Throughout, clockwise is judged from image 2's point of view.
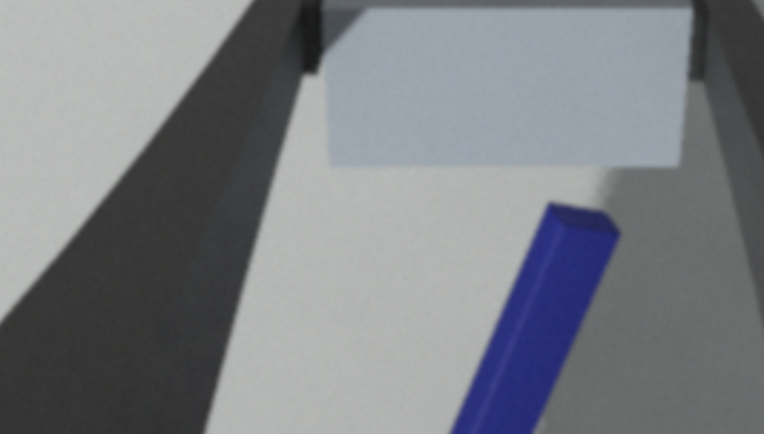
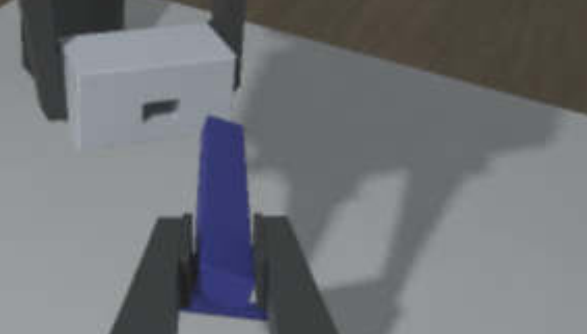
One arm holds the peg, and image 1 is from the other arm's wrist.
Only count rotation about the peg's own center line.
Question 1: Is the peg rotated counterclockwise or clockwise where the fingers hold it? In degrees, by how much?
18.6 degrees clockwise
